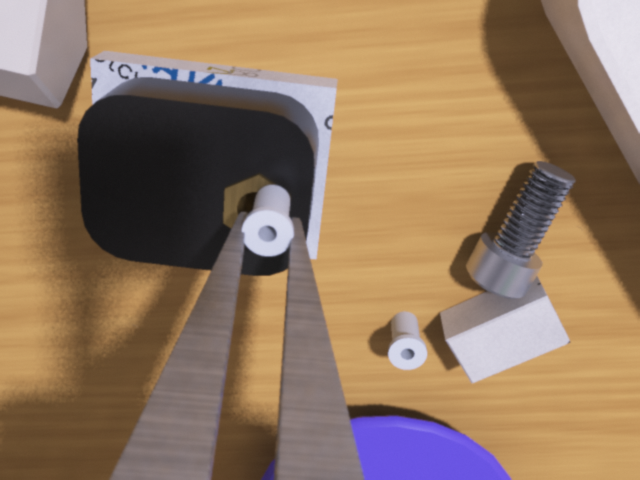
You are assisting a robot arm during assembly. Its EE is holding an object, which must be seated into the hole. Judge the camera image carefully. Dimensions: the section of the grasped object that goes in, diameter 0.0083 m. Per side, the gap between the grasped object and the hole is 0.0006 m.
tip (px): (272, 200)
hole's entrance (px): (256, 210)
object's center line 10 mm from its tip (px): (269, 219)
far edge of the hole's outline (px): (251, 226)
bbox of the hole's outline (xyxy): [236, 191, 275, 227]
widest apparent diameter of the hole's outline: 39 px
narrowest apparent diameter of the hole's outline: 35 px
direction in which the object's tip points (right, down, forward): [0.00, -0.48, 0.88]
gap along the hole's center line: 2 mm
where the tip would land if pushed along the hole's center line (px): (273, 198)
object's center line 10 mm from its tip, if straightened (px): (267, 218)
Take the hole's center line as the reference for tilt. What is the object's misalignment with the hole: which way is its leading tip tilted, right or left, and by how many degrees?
Left, 3 degrees
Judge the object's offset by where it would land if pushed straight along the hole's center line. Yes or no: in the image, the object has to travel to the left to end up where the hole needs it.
Yes
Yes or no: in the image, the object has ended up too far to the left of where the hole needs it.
No
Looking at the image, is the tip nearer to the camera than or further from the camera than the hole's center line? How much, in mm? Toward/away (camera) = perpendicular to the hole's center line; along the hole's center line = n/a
4 mm nearer
